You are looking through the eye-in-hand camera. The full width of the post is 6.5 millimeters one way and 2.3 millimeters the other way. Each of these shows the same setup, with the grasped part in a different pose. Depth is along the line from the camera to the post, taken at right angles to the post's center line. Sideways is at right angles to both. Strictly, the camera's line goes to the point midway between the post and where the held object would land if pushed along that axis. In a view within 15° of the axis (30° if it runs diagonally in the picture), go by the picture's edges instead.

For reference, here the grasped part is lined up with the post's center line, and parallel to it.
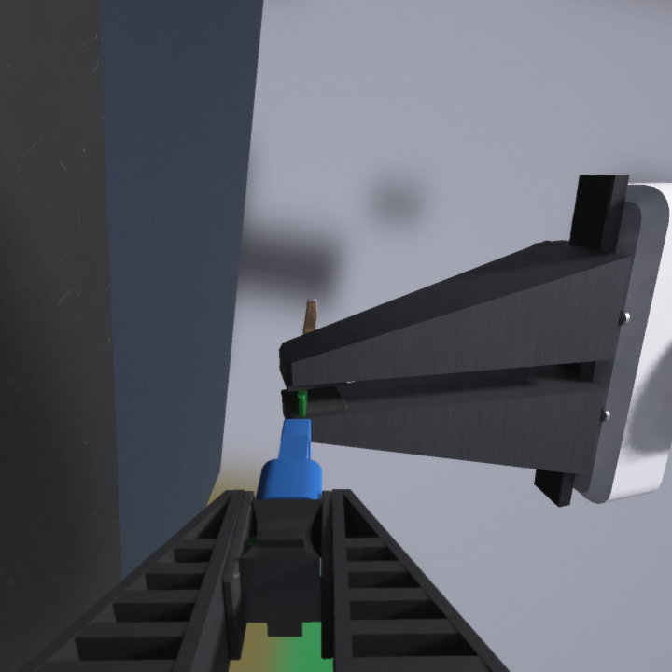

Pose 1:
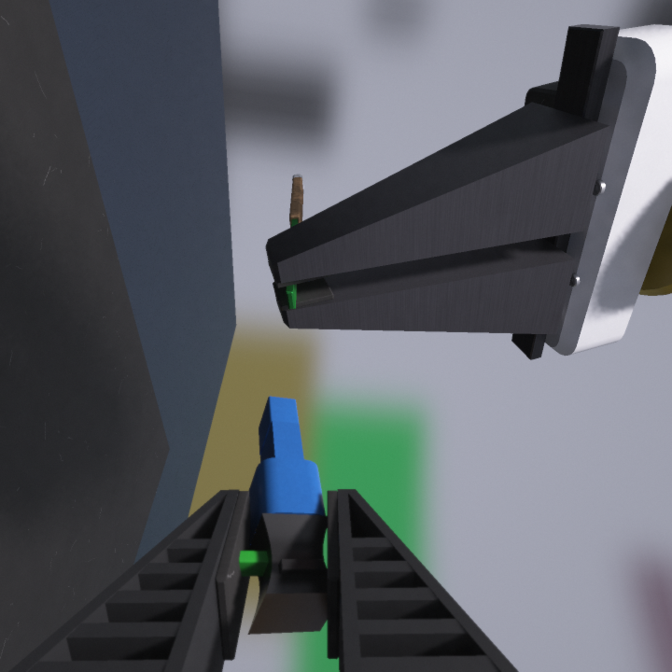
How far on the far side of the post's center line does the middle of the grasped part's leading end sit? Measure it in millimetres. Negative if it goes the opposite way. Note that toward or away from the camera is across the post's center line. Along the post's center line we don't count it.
2.7
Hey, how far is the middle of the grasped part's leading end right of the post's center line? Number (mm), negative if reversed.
-1.6
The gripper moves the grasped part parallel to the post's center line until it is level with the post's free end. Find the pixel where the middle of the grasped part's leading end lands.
(285, 308)

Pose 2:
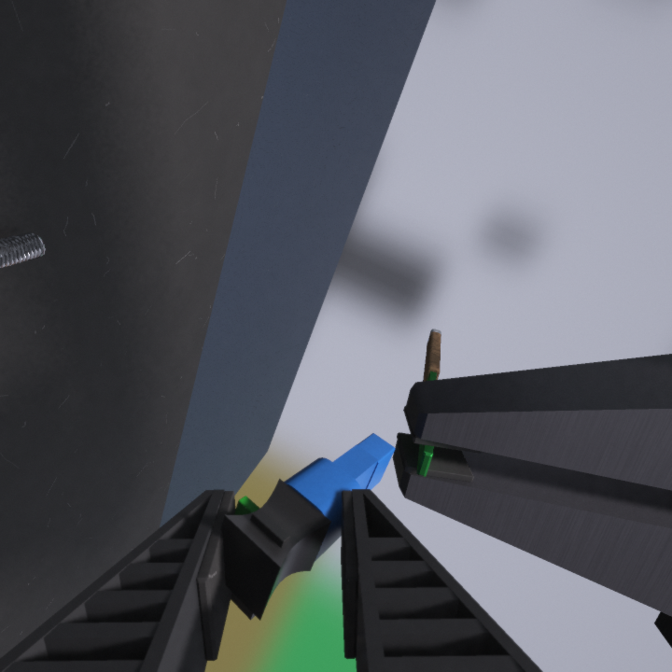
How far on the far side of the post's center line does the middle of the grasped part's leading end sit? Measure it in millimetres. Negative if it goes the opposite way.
-0.8
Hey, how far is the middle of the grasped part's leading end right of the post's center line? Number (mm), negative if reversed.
-11.3
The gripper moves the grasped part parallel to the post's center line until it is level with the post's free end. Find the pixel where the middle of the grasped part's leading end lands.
(378, 452)

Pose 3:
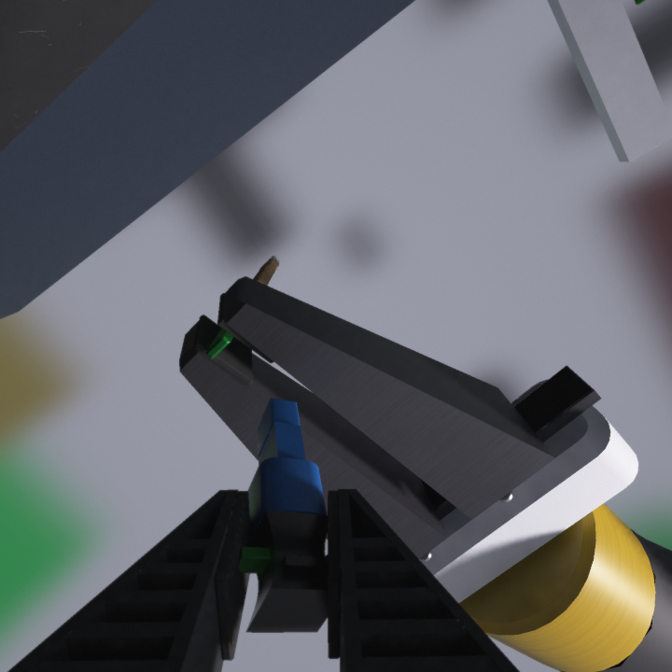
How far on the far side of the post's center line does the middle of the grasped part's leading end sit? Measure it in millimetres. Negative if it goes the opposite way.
8.7
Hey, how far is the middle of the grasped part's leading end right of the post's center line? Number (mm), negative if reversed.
18.6
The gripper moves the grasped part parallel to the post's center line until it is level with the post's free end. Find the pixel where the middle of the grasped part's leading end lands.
(278, 406)

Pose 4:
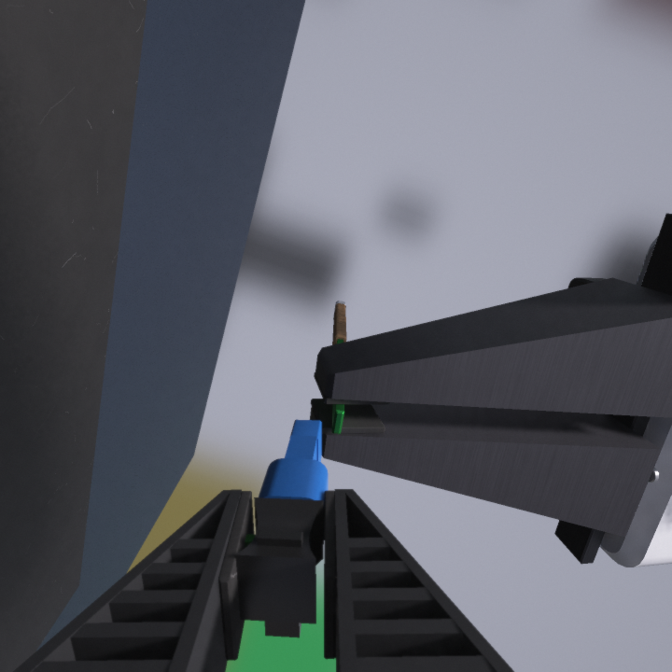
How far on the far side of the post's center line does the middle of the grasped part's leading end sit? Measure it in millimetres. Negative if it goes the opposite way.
3.4
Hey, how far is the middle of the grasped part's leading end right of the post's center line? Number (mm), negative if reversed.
-7.0
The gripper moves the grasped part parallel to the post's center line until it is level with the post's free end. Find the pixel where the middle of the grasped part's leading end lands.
(308, 433)

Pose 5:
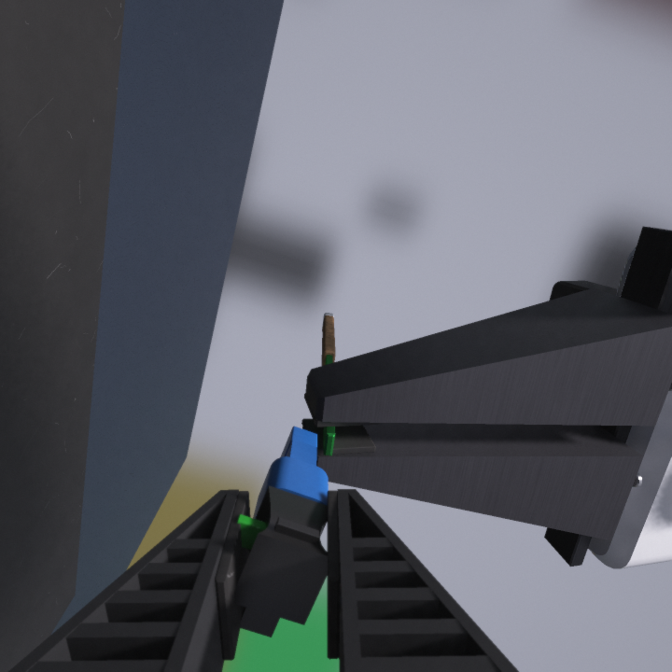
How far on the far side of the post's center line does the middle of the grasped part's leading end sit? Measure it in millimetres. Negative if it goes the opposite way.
-0.3
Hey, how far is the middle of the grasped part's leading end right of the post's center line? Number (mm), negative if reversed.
-7.8
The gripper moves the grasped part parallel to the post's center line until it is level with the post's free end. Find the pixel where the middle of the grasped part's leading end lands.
(298, 443)

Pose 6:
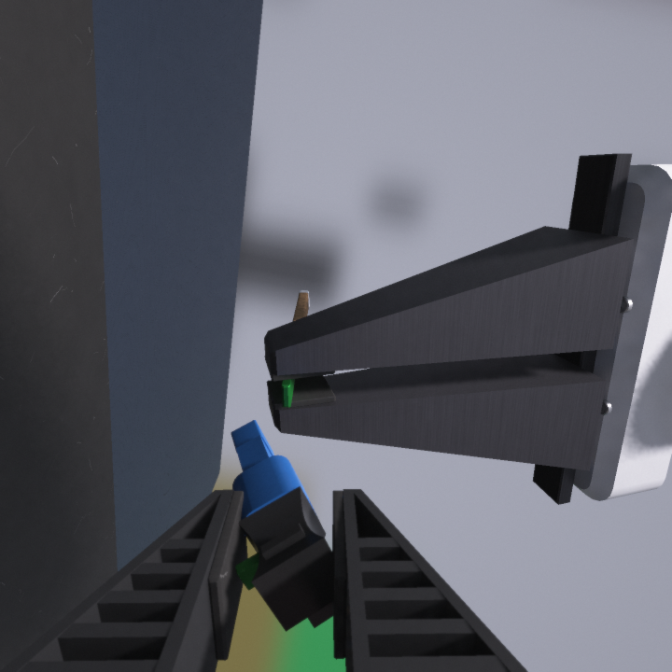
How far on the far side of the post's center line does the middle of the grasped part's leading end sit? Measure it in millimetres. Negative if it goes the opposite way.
7.3
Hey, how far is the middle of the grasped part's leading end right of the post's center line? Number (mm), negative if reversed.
-5.7
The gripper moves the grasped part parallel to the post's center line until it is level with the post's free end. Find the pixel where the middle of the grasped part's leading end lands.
(259, 416)
